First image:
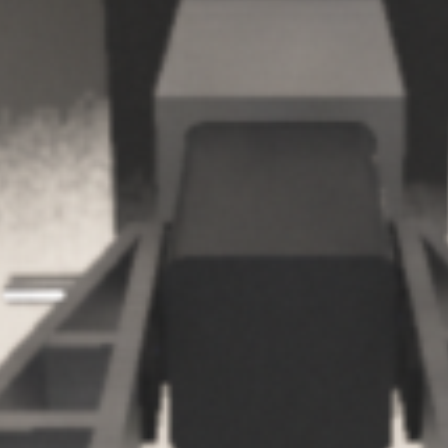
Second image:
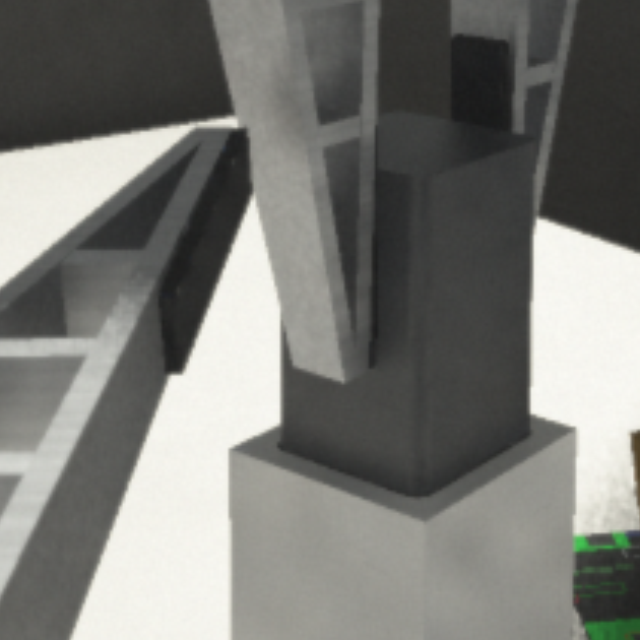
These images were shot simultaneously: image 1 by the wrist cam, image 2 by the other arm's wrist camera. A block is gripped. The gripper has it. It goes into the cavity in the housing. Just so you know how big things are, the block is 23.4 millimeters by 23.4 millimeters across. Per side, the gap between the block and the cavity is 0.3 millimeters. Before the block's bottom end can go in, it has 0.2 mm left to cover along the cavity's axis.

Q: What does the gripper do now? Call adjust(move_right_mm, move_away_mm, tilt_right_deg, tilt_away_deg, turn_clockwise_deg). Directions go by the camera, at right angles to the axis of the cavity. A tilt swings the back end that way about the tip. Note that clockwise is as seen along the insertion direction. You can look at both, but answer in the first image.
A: adjust(0.0, 0.0, 0, 0, 0)
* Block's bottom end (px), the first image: (279, 211)
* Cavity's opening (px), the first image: (280, 210)
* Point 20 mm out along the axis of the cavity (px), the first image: (279, 281)
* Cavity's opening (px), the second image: (406, 438)
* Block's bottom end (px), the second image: (407, 436)
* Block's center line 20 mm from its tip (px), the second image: (407, 282)
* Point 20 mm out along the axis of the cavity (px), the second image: (408, 284)
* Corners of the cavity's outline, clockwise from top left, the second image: (268, 446), (394, 384), (540, 430), (420, 502)
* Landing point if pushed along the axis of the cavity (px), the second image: (407, 437)
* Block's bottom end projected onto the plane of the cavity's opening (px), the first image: (279, 210)
